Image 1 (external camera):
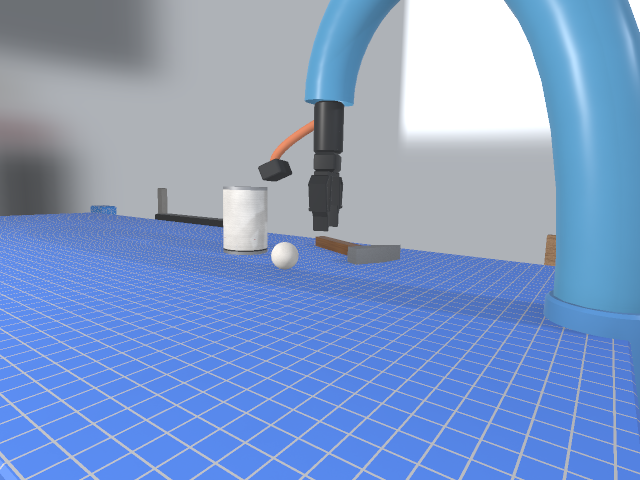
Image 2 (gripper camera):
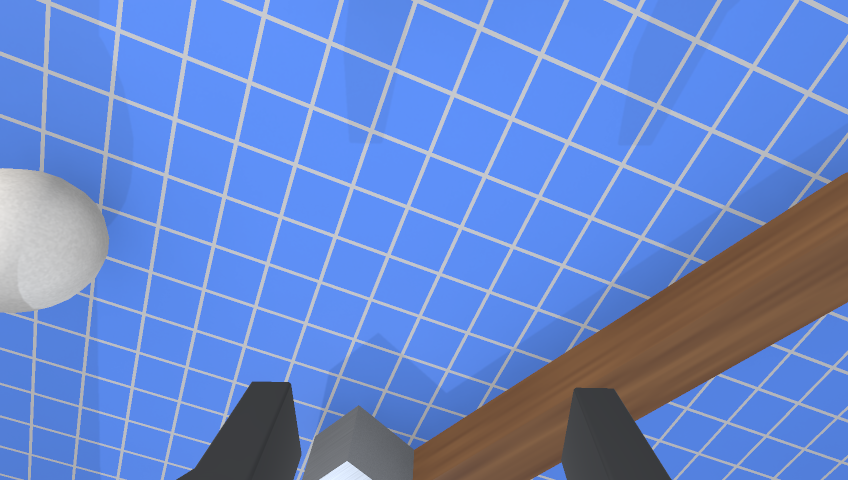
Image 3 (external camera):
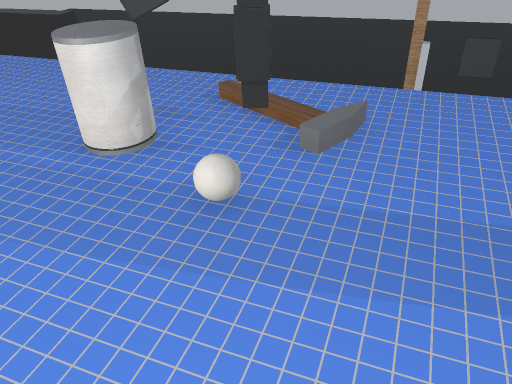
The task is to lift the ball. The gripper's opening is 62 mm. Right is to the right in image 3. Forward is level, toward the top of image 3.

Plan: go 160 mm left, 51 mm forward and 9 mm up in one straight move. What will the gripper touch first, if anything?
The can
